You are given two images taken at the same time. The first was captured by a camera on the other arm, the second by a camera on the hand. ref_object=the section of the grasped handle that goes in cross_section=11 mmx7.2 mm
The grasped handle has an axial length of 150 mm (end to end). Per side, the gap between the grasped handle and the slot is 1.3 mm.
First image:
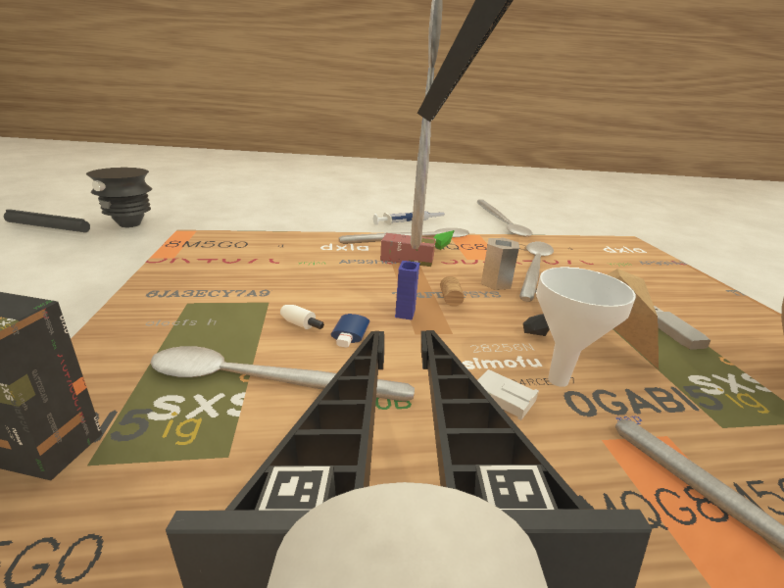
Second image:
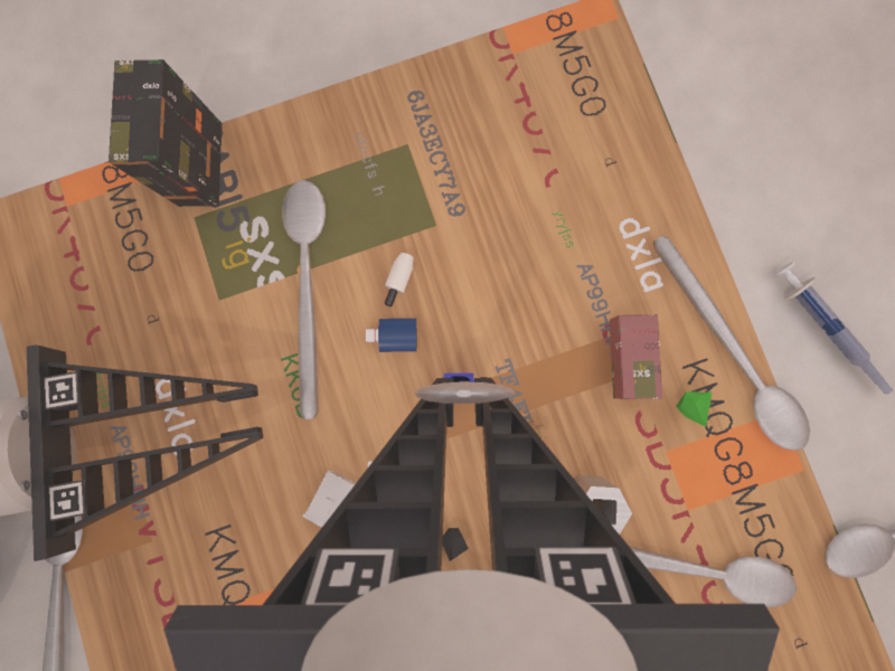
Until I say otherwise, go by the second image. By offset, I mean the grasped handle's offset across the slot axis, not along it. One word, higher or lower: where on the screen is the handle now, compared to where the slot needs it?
lower
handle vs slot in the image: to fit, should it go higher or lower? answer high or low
high
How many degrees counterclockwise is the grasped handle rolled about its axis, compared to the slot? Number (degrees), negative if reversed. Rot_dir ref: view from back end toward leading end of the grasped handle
0
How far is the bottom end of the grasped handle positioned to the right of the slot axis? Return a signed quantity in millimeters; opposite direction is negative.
+2.8
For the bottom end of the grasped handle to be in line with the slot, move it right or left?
left
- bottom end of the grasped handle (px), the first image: (415, 247)
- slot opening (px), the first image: (409, 265)
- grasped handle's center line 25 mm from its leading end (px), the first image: (418, 211)
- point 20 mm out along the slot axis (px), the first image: (411, 238)
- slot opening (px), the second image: (458, 384)
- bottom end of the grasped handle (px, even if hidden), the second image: (464, 390)
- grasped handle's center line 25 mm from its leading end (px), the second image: (464, 390)
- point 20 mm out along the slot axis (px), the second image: (458, 384)
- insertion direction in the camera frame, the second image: [0.02, 0.10, 0.99]
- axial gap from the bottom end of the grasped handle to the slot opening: 13.1 mm
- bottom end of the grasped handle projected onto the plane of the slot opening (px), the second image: (464, 389)
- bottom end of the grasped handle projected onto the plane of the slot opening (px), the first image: (413, 264)
